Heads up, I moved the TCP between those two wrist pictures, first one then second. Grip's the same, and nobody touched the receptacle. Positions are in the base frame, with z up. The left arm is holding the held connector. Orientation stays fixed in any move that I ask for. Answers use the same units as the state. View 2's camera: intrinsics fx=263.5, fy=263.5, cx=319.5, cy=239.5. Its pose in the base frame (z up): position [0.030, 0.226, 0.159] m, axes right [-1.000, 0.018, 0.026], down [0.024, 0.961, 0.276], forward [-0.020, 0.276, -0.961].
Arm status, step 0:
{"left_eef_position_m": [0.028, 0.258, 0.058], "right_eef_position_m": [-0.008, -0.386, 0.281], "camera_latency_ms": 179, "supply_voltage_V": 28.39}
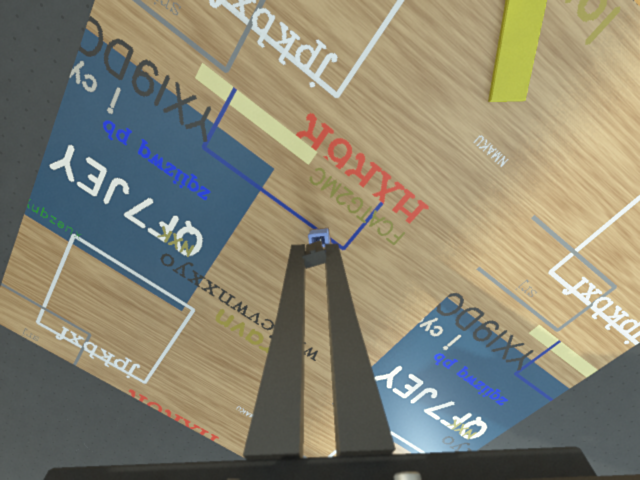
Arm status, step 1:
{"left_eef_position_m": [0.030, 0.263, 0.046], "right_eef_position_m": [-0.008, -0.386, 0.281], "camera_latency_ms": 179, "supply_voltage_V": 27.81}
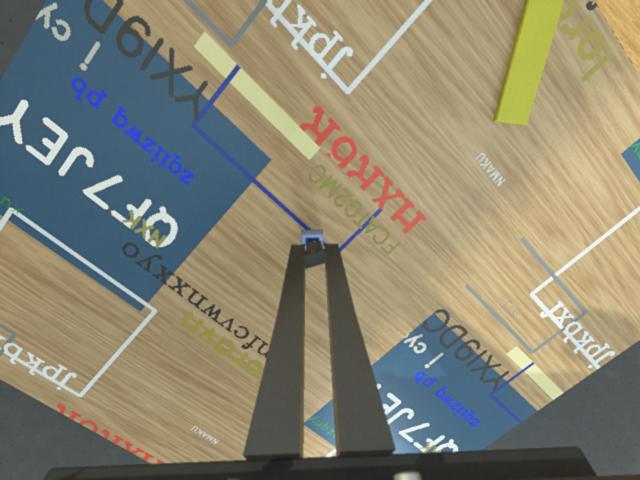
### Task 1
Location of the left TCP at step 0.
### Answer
[0.028, 0.258, 0.058]

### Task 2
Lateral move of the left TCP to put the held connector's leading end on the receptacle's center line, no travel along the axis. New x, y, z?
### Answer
[0.031, 0.263, 0.046]
